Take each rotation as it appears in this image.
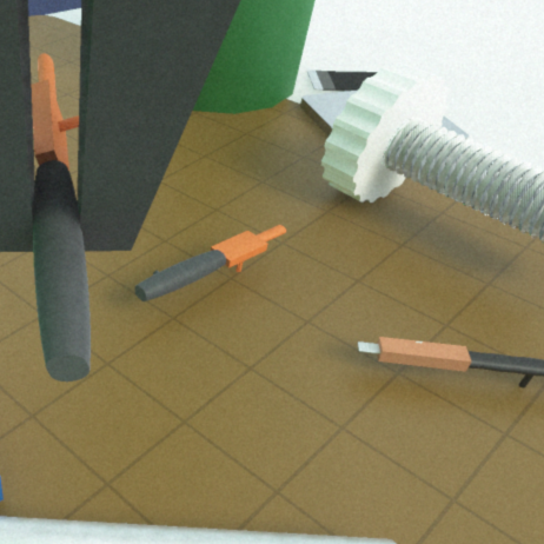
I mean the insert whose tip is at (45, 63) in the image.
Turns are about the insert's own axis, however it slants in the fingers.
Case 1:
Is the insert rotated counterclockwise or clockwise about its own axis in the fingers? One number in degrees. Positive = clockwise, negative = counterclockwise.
-16.4
